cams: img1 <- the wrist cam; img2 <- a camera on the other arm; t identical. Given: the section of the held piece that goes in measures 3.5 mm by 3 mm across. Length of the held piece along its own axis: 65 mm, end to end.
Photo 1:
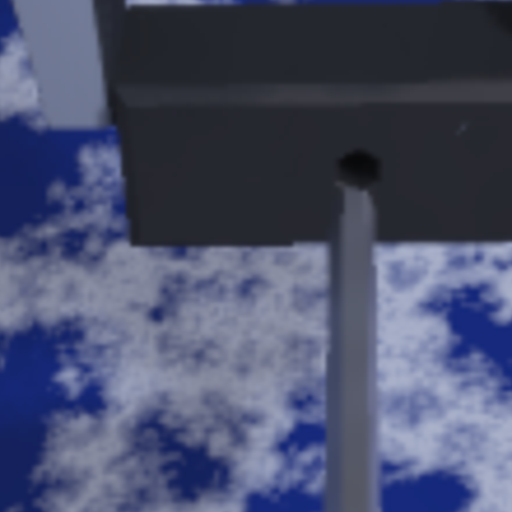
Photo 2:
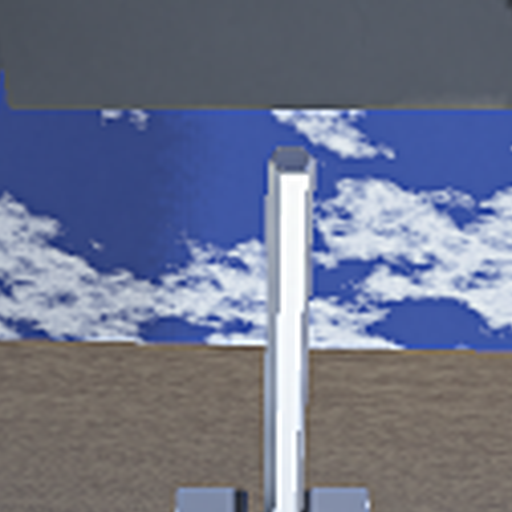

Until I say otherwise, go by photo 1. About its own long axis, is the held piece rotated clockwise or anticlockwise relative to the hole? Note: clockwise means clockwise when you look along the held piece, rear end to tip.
anticlockwise

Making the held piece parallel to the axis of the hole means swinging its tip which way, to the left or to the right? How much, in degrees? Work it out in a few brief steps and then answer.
Tip at (352, 205)
30 mm back along its center line: (352, 450)
If it were straight, that would be at (358, 449)
The difference has a component of 6.1 px to the left
At about 15.82 px/mm, that's 6.1 / 15.82 = 0.4 mm
Its rear end leans asin(0.4 / 30) = 1° that way, so its tip points to the right
So: left, 1°

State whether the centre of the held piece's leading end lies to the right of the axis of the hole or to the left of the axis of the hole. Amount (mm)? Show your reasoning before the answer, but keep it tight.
Tip at (352, 205), hole at (358, 172)
Gap along the axis ≈ 8.2 mm
Pushed straight in, it lands at (350, 152)
Its miss has a component of 6.9 px to the left
Scale that way ≈ 12.47 px/mm
Offset = 6.9 / 12.47 = 0.6 mm
So: left, 0.6 mm

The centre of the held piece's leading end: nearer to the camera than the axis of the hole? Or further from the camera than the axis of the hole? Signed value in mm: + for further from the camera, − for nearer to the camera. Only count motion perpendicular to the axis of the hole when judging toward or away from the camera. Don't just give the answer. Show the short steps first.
Photo 1: tip at (352, 205), hole at (358, 172)
Photo 2: tip at (291, 158), hole at (300, 53)
Let g be the gap along the axis, d the offset away from photo 1's camera, and s the offset to the right in photo 1
s ≈ -0.6 mm
In photo 1 it looks 2.4 mm out along the axis: 0.49 g + 0.87 d = 2.4
In photo 2 it looks 7.5 mm out along the axis: 0.78 g - 0.63 d = 7.5
Solving: g = 8.1 mm, d = -1.8 mm
So: -1.8

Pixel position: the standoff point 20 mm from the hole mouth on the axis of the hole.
(362, 311)

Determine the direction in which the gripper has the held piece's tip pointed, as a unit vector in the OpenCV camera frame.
[0.01, -0.69, 0.72]

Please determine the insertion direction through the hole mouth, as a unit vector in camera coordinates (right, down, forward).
[0.00, -0.69, 0.72]

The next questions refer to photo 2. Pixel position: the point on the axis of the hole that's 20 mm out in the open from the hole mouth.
(298, 254)

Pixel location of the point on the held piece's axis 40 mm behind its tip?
(282, 495)

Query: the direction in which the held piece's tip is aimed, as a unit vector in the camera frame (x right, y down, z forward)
[0.01, -0.82, -0.57]

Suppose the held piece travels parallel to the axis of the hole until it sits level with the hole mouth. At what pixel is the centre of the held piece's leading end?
(292, 70)
